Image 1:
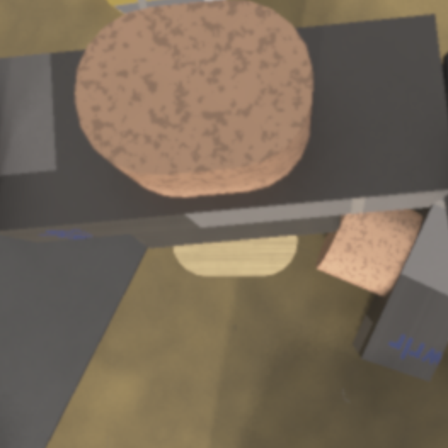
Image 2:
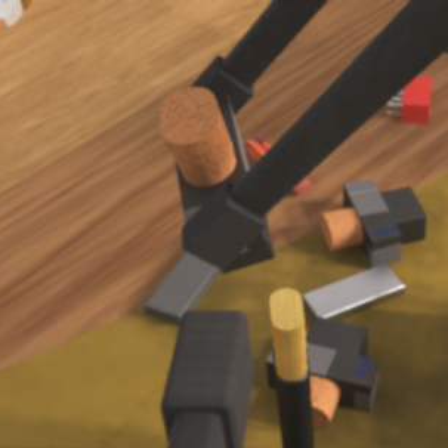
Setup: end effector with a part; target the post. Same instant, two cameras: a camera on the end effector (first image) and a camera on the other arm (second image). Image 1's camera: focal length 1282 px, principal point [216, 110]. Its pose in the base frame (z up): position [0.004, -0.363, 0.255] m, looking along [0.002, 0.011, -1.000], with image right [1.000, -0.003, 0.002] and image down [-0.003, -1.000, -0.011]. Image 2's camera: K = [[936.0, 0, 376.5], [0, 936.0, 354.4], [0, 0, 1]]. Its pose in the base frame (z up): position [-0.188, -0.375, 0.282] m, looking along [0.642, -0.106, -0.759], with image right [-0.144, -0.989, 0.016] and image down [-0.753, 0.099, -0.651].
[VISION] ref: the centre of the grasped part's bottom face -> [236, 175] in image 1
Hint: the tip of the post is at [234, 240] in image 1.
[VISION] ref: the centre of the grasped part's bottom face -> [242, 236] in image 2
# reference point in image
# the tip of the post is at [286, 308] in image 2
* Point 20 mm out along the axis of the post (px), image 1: [237, 255]
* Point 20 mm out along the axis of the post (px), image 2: [282, 260]
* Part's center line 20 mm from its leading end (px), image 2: [220, 186]
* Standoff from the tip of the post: 30.6 mm
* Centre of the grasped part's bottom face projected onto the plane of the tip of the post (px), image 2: [252, 312]
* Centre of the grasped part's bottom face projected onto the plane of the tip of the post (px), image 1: [232, 166]
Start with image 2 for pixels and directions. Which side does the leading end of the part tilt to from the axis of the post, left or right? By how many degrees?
Right, 12°
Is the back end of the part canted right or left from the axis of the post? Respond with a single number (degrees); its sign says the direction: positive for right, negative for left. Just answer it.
-12
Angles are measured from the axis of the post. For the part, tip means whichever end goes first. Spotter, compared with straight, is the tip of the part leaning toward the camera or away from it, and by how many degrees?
Away from the camera, 6°
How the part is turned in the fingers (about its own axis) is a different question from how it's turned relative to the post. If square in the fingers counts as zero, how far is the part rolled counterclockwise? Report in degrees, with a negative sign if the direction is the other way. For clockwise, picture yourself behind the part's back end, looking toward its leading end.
4
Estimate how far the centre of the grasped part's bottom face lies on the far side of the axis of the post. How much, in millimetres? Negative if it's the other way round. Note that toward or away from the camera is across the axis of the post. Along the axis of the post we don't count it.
-0.2
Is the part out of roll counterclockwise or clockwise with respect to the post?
Counterclockwise
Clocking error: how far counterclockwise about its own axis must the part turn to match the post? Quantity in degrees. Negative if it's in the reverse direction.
-5
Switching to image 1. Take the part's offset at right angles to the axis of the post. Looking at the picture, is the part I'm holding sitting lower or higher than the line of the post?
higher
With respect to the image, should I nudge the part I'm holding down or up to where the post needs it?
down
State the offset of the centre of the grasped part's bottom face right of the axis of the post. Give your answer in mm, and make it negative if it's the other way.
-0.3
